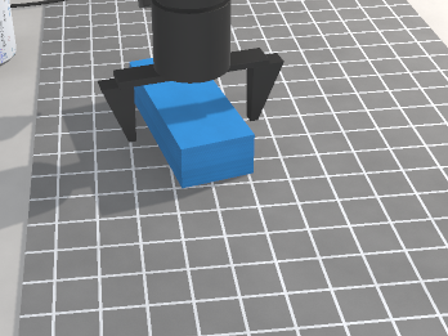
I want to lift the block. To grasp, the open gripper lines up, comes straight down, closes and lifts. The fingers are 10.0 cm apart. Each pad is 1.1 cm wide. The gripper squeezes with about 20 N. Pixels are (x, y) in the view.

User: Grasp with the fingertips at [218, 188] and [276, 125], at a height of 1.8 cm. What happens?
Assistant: It slips out as the fingers close.
